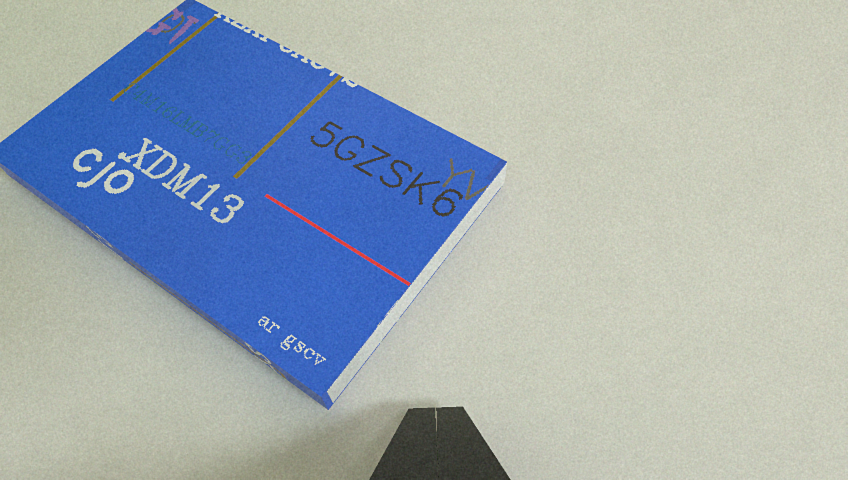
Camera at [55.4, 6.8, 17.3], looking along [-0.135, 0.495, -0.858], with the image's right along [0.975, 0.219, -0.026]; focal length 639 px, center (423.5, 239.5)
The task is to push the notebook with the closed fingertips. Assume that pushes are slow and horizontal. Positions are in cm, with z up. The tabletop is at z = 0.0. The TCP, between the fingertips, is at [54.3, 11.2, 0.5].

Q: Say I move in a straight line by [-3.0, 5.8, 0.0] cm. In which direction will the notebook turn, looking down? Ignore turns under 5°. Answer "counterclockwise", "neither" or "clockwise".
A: counterclockwise
